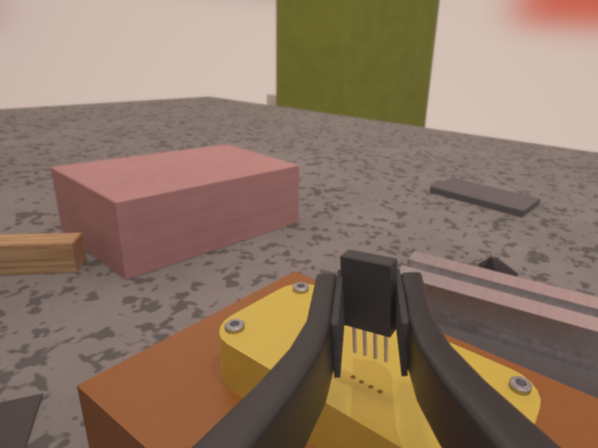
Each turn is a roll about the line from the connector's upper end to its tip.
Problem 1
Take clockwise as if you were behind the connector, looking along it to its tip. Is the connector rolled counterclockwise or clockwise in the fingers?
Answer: clockwise
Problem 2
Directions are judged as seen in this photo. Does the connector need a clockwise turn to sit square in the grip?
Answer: no
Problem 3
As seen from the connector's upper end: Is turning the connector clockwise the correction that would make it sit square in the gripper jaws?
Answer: no
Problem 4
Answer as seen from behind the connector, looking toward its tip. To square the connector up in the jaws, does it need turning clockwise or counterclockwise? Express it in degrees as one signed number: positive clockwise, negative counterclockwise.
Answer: -26
